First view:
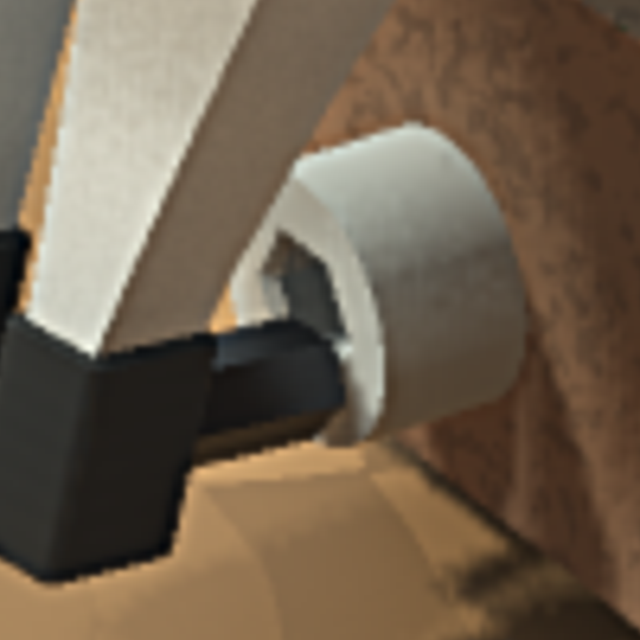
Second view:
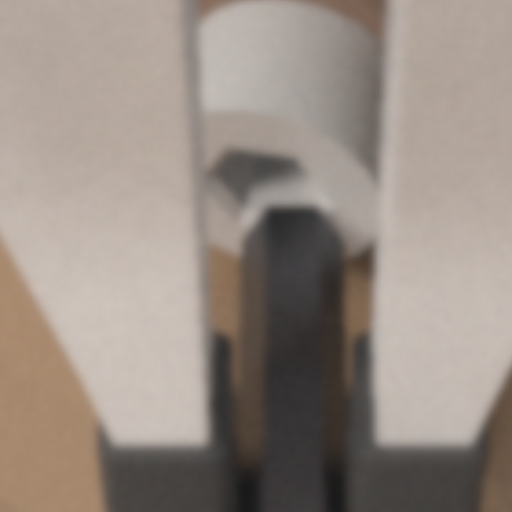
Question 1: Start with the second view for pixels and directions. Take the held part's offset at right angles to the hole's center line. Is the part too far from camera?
Yes

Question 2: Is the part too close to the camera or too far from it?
Too far

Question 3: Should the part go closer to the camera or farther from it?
Closer

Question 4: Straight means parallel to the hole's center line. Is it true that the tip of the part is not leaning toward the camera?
Yes

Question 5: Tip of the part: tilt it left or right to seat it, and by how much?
Right by 10°

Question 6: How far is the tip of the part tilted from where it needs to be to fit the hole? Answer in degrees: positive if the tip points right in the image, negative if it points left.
-10°

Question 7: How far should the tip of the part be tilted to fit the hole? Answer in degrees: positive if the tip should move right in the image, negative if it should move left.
+10°

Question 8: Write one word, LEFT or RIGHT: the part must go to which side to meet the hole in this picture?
LEFT

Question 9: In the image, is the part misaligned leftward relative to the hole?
No

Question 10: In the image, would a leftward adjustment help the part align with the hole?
Yes
